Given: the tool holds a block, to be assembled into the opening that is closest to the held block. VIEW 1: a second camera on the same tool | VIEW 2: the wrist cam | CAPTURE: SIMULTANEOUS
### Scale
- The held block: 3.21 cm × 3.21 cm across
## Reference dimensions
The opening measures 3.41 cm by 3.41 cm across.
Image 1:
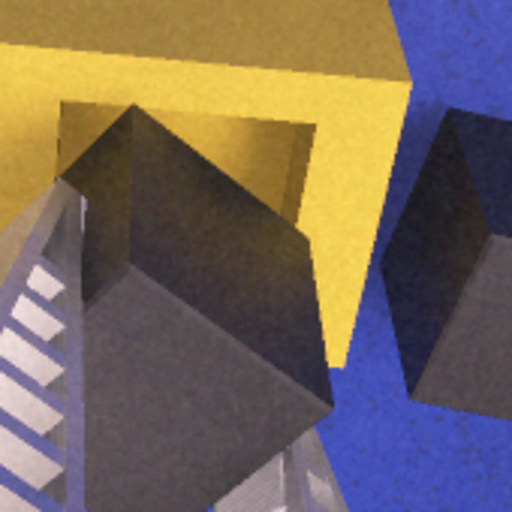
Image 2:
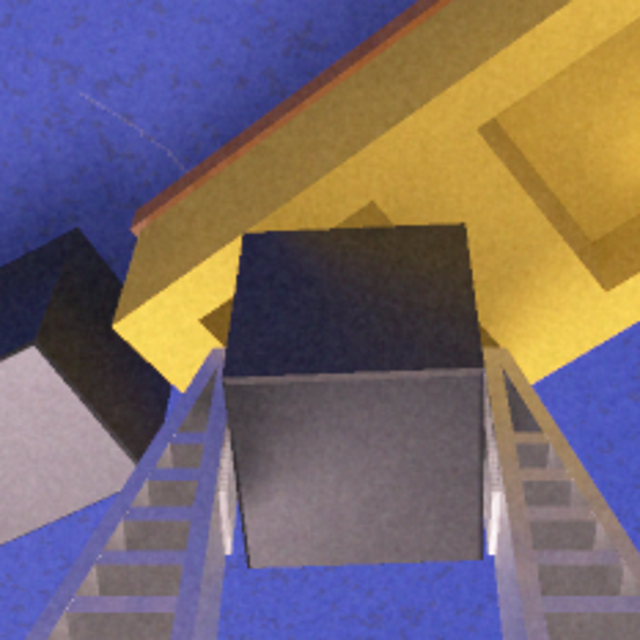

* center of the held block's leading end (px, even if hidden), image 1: (145, 243)
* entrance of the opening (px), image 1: (174, 218)
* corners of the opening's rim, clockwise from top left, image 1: (61, 99), (317, 123), (277, 324), (44, 304)
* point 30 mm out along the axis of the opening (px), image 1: (177, 356)
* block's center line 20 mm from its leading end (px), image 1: (143, 332)
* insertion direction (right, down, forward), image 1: [0.00, -0.59, 0.81]
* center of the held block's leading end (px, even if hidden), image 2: (359, 318)
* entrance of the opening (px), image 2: (353, 337)
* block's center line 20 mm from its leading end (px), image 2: (359, 397)
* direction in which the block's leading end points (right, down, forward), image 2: [0.00, -0.57, 0.82]
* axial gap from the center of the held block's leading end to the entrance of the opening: 2.1 mm
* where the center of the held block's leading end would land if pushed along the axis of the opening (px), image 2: (359, 310)
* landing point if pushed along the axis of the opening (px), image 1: (145, 234)

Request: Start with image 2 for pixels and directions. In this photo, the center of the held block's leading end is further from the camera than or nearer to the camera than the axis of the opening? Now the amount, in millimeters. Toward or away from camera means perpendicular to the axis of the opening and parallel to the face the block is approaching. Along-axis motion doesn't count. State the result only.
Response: 4.9 mm nearer

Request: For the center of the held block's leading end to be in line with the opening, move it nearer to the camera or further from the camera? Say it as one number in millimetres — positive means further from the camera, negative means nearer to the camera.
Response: +4.9

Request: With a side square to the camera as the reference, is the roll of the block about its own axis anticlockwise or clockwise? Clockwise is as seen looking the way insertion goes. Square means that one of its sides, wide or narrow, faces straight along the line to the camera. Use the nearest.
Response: anticlockwise

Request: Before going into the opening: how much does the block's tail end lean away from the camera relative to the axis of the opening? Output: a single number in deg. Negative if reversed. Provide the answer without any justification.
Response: 0

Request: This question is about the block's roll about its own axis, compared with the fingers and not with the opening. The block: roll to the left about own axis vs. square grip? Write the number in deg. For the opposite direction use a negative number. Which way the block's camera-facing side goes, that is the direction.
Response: +3

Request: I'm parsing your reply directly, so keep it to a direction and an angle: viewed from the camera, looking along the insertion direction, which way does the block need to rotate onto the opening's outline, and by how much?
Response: counterclockwise 35°
